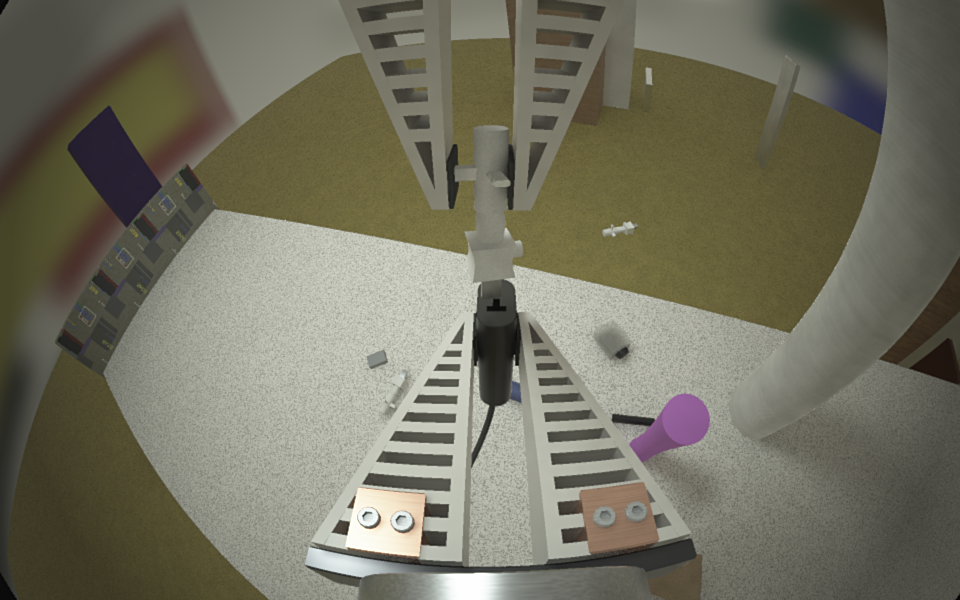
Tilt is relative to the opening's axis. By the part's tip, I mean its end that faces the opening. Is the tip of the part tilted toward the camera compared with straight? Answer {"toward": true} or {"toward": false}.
{"toward": true}
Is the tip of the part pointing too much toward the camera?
Yes
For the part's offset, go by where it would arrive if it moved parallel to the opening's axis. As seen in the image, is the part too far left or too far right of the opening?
Too far left
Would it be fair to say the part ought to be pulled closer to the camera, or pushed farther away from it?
pushed
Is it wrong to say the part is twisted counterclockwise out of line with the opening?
No
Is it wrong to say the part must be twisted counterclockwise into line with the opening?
Yes
